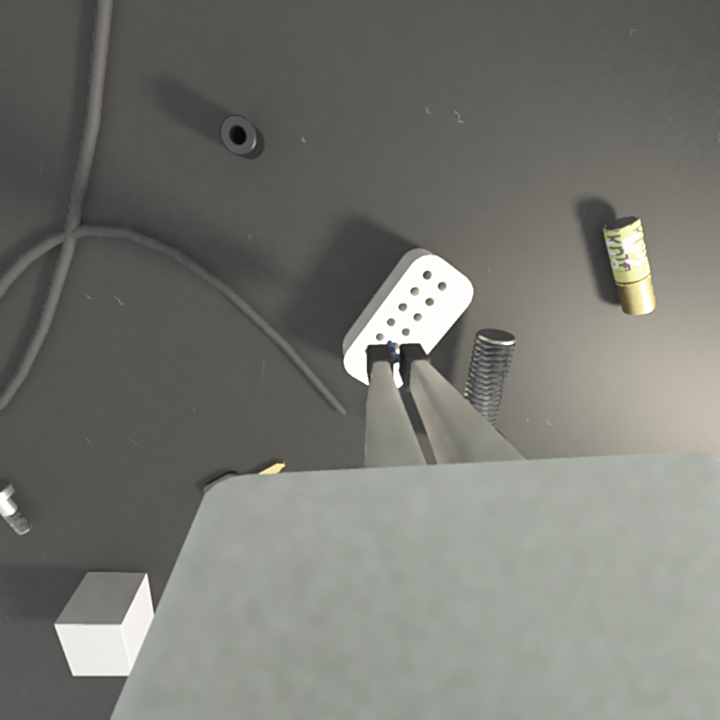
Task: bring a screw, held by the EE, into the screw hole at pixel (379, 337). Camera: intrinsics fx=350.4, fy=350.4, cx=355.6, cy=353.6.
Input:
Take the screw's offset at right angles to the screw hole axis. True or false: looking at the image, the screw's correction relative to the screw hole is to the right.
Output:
False
